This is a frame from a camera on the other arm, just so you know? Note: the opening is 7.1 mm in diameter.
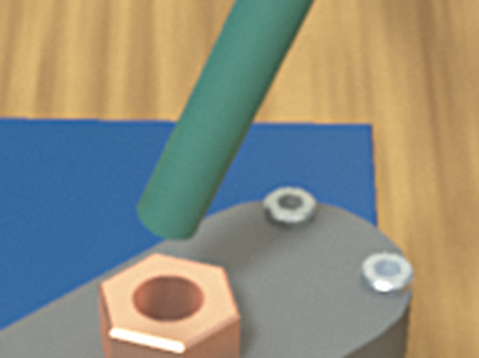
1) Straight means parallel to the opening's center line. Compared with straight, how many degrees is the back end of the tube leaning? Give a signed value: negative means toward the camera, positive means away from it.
-4°
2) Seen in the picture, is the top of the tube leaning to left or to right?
right
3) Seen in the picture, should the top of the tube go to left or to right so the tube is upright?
left
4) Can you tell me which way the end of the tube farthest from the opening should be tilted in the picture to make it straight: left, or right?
Left
